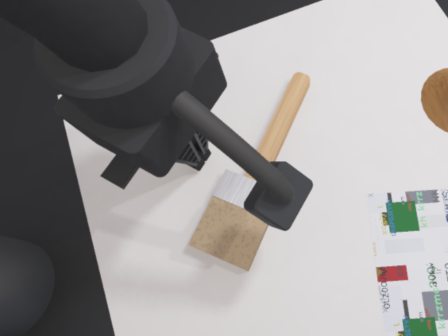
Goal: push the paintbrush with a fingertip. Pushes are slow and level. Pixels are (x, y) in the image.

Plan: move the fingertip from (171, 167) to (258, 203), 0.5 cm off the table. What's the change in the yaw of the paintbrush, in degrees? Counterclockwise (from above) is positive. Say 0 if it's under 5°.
21
